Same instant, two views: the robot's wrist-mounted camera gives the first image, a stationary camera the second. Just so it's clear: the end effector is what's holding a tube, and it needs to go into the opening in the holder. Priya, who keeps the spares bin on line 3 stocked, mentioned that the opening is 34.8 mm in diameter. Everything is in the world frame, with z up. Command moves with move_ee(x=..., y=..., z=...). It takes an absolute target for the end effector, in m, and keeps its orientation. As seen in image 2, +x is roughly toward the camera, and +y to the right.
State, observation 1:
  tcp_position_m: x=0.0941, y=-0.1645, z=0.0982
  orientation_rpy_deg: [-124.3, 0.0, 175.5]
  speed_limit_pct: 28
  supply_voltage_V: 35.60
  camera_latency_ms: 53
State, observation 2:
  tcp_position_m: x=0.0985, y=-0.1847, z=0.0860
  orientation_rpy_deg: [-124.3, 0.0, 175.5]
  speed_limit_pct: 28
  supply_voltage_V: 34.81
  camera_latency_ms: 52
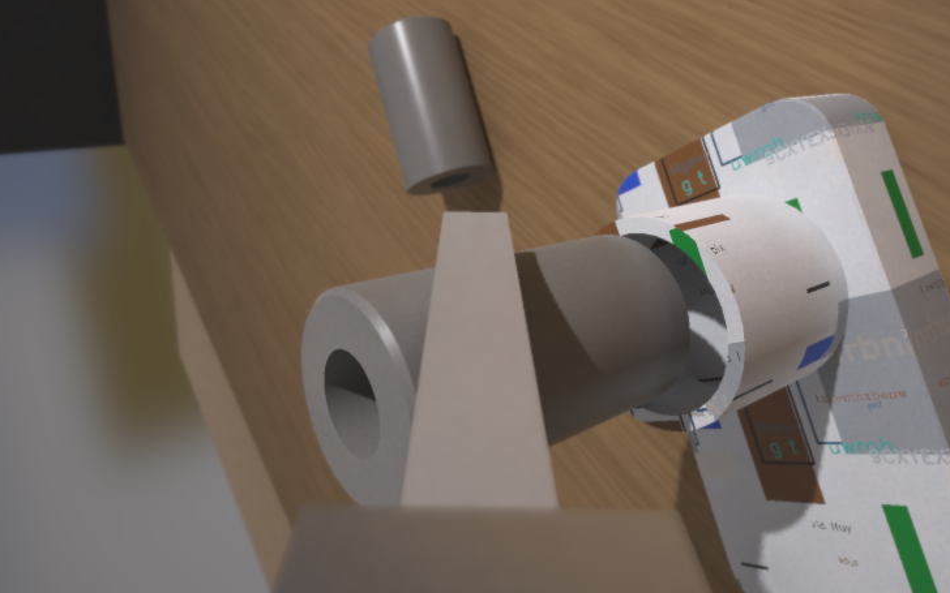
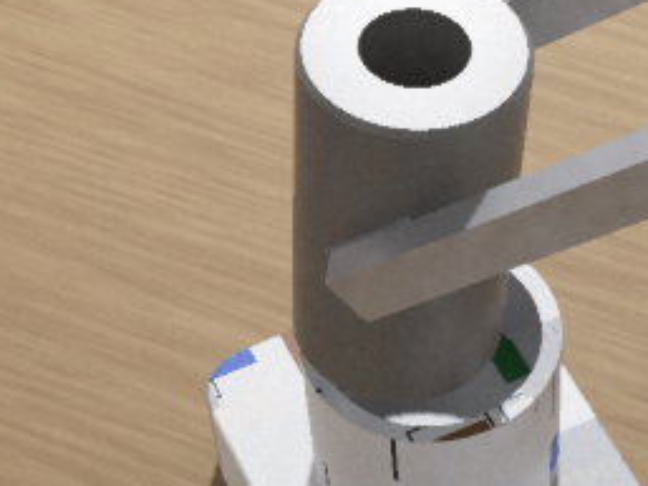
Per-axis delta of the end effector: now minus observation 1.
x=0.0044, y=-0.0202, z=-0.0122
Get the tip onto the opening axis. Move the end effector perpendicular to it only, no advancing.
move_ee(x=0.0989, y=-0.1797, z=0.0860)
